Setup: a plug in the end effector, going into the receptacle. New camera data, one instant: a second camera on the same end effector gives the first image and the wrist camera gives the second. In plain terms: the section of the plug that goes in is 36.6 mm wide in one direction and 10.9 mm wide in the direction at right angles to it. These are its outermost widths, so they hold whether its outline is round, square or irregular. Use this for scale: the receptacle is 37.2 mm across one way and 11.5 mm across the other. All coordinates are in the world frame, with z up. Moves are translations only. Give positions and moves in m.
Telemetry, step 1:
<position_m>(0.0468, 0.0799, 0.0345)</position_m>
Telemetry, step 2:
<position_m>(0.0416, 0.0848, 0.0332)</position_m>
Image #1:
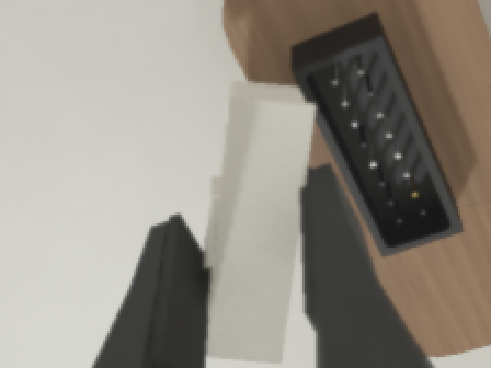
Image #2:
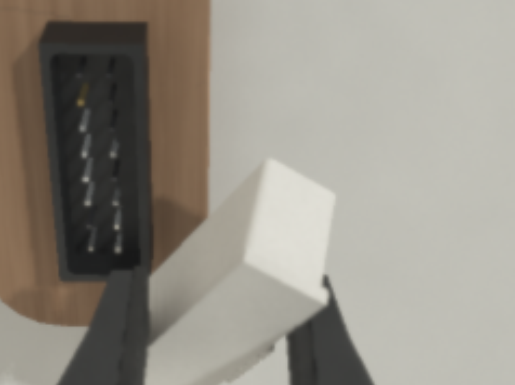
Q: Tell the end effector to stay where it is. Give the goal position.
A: (0.0416, 0.0848, 0.0332)

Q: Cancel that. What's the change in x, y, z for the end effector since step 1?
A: (-0.0052, 0.0049, -0.0013)

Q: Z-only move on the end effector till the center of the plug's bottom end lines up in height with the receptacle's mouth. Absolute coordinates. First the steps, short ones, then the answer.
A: Now at (0.0416, 0.0848, 0.0332)
Move by (0.0000, 0.0000, -0.0085)
x: 0.0416 + 0.0000 = 0.0416
y: 0.0848 + 0.0000 = 0.0848
z: 0.0332 - 0.0085 = 0.0247
Final answer: (0.0416, 0.0848, 0.0247)
